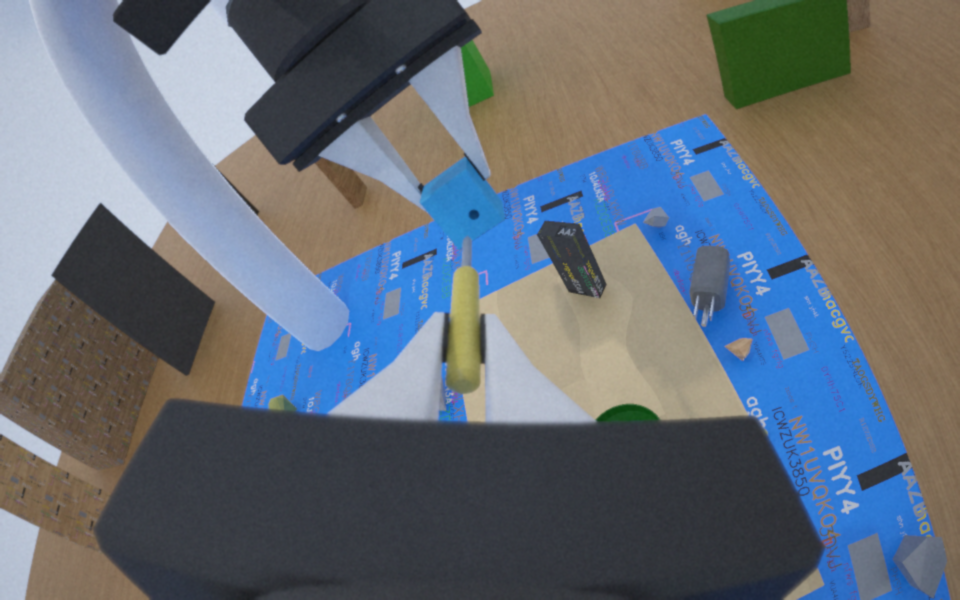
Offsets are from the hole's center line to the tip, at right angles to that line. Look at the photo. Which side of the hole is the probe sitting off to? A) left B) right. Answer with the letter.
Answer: A
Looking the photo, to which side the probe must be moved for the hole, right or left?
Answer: Right
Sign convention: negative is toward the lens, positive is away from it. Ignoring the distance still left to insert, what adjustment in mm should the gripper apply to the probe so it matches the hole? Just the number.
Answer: -1.9
